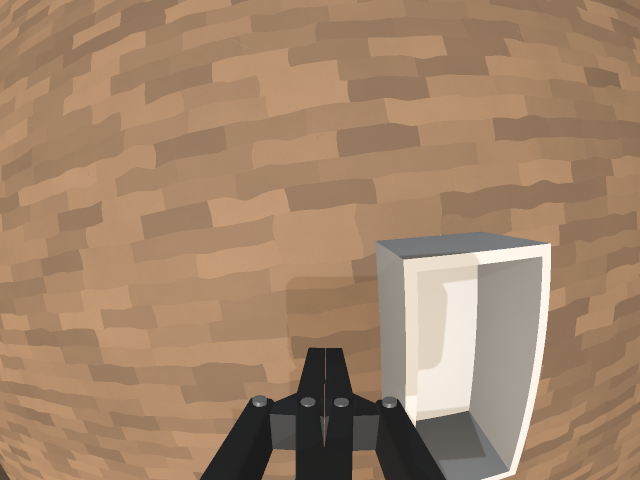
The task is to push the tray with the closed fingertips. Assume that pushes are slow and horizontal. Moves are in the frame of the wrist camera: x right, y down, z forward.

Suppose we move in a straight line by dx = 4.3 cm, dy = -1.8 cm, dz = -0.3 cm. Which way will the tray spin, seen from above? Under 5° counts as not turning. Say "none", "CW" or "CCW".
CW

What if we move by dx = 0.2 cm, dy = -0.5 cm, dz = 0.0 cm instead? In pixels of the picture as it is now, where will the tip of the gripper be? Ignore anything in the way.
(329, 352)
